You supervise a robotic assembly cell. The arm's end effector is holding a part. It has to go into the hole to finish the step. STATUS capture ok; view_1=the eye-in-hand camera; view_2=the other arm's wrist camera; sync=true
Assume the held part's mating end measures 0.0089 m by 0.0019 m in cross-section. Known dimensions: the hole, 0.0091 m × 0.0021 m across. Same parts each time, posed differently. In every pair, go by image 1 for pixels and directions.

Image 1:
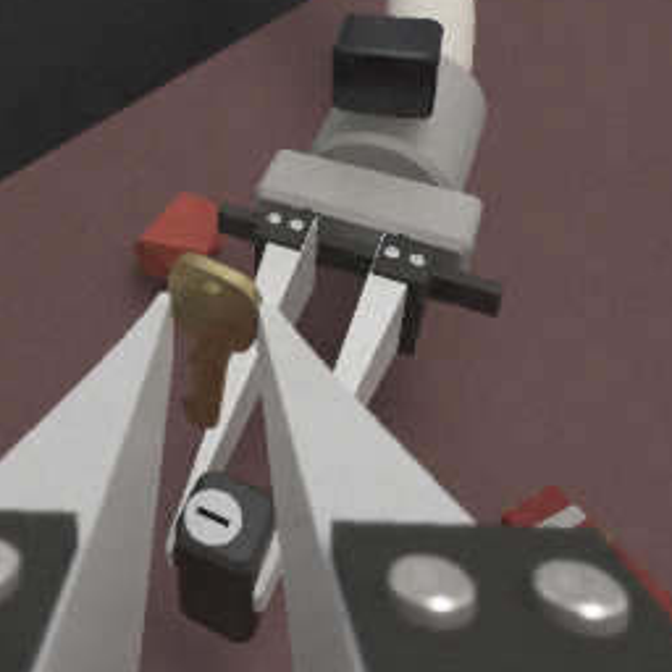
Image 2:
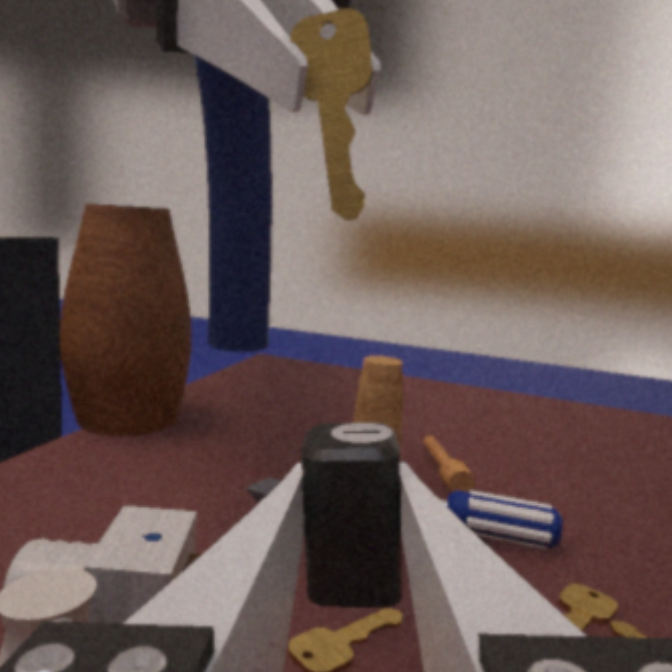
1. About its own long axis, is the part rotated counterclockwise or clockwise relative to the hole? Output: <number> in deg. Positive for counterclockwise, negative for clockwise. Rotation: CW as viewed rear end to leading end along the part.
-5

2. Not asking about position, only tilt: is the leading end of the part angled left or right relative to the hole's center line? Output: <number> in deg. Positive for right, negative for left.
-5

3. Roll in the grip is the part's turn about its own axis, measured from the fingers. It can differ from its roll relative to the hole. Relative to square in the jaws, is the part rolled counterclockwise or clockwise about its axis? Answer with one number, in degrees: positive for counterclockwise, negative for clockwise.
-29

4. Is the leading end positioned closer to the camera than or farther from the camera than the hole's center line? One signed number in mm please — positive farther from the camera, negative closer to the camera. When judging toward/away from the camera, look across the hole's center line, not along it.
-8.9

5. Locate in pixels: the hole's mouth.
(213, 516)

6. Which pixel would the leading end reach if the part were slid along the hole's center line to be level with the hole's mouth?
(201, 550)

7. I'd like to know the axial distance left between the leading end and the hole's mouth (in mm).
51.5

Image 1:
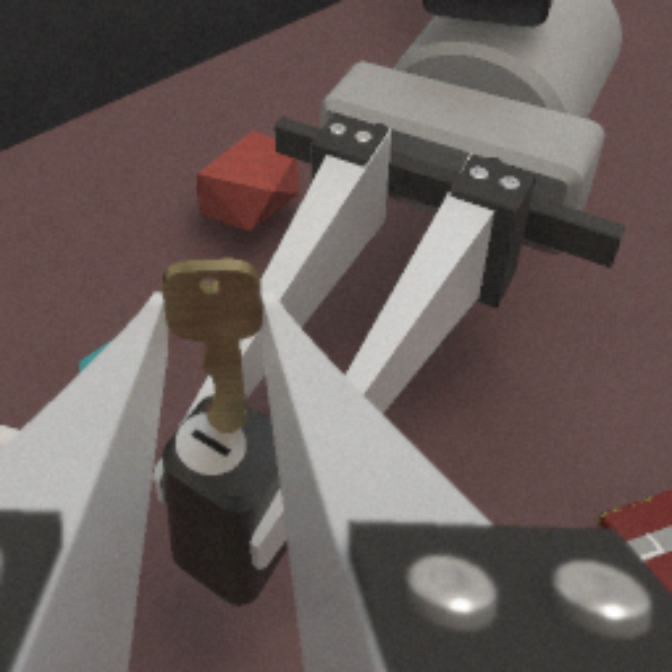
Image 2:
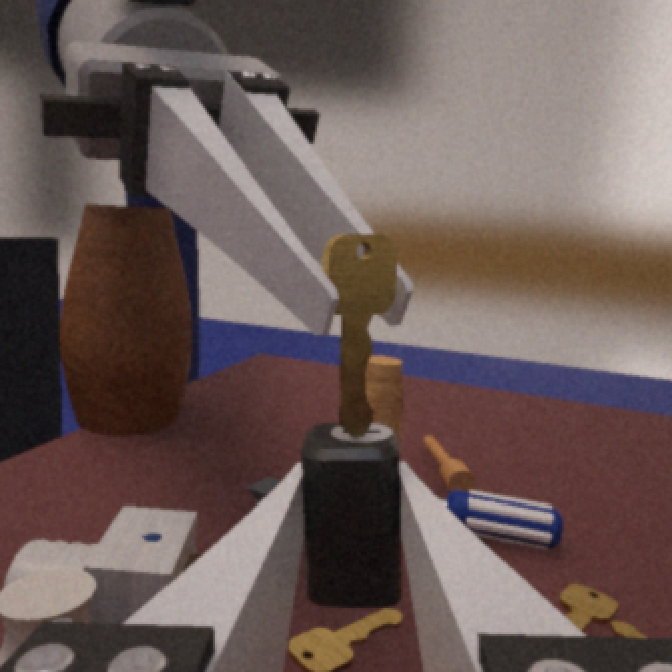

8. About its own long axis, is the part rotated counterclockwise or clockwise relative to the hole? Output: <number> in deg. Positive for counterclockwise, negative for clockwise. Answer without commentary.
33

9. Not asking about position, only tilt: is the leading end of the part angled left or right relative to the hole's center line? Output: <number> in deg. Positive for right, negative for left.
3

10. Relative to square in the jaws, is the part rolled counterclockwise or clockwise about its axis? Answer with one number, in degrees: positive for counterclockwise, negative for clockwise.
-1

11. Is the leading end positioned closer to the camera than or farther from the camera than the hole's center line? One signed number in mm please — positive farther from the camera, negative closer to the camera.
3.0

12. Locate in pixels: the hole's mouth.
(210, 442)

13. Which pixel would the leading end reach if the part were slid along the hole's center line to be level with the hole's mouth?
(226, 430)

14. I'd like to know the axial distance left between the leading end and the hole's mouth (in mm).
0.4

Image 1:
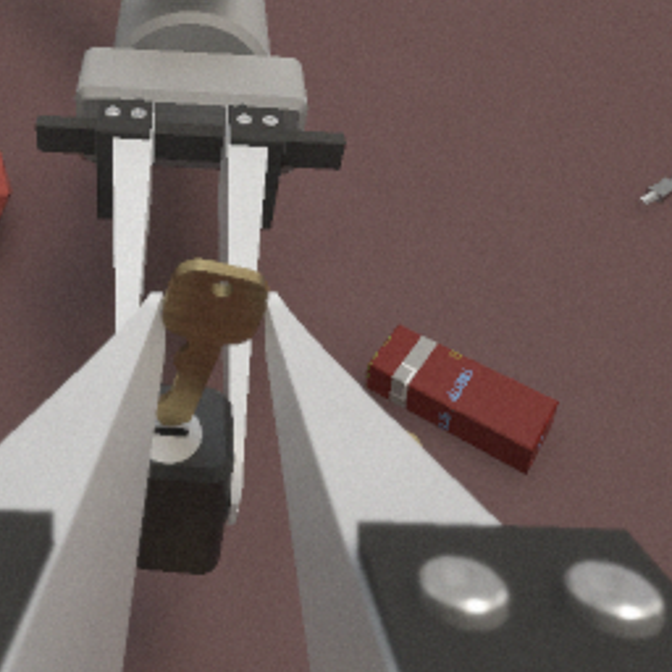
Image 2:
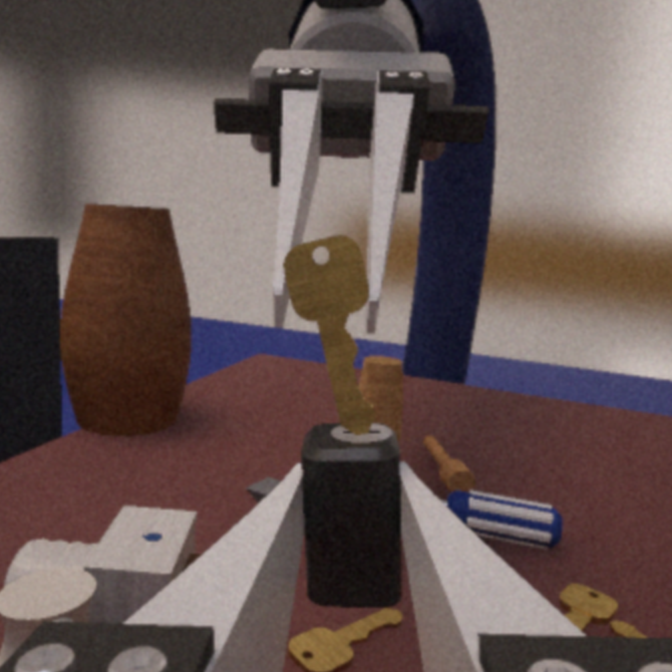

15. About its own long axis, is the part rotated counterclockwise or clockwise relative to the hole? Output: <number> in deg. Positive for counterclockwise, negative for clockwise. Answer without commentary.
0

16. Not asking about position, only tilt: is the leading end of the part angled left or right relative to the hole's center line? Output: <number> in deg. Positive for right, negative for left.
-11

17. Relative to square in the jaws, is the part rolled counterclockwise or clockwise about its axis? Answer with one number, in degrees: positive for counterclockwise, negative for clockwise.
0

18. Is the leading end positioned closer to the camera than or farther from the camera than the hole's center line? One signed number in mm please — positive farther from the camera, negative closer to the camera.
2.1

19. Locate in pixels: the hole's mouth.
(167, 431)

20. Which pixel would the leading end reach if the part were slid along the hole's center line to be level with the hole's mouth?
(167, 423)

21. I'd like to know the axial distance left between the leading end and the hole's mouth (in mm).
0.4

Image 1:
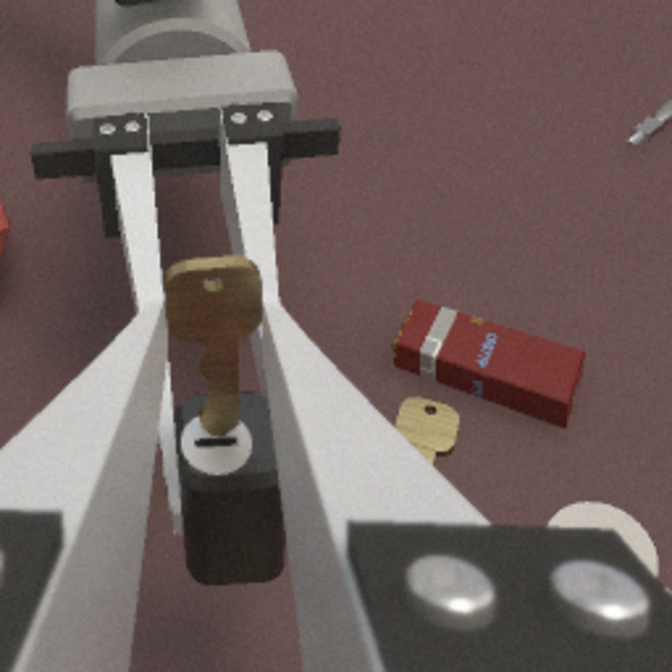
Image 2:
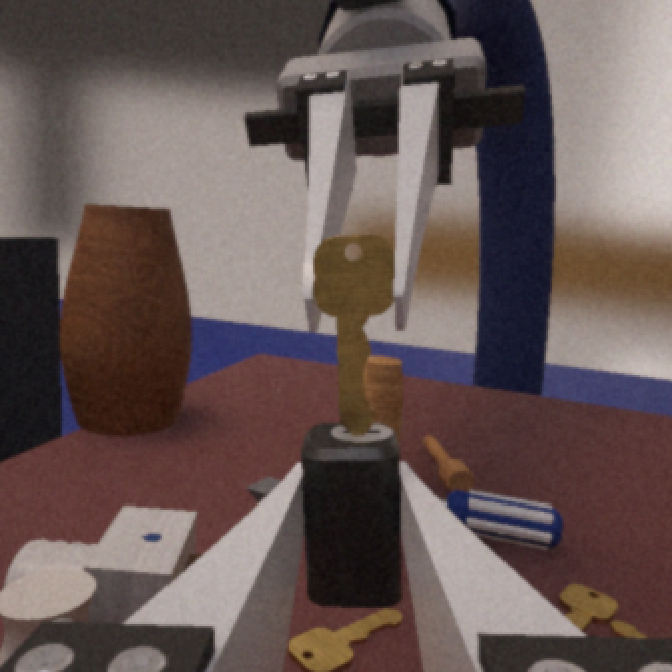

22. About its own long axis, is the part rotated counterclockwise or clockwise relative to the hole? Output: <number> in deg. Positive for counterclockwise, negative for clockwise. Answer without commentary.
1

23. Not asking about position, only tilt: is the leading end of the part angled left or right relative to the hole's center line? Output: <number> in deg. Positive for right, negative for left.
0

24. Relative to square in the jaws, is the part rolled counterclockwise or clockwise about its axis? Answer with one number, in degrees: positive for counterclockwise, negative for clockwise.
7

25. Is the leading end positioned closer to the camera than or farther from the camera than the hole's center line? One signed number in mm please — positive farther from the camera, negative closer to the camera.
2.4

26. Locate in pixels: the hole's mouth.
(216, 442)

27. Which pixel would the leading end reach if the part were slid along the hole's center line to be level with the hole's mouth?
(218, 432)

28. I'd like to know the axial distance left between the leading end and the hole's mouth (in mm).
0.2
